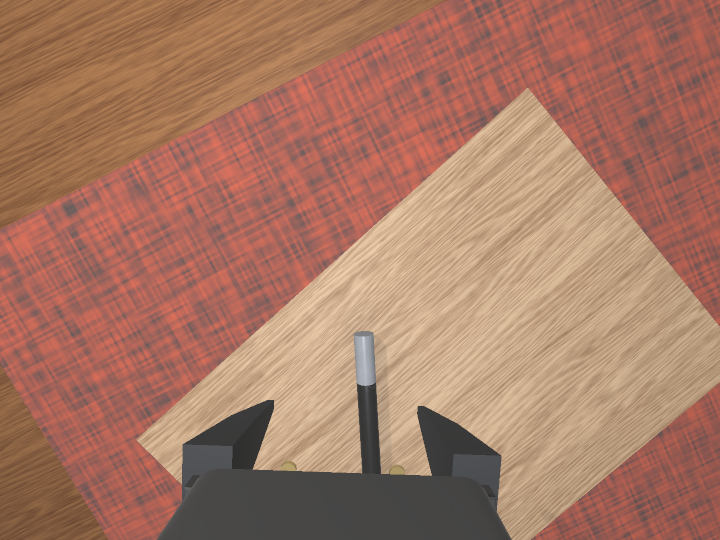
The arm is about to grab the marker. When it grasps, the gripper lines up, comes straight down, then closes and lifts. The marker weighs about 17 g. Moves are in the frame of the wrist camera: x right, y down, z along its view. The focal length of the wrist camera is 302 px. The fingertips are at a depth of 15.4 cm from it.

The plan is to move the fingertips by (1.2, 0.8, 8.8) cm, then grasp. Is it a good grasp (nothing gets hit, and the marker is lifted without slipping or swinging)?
No
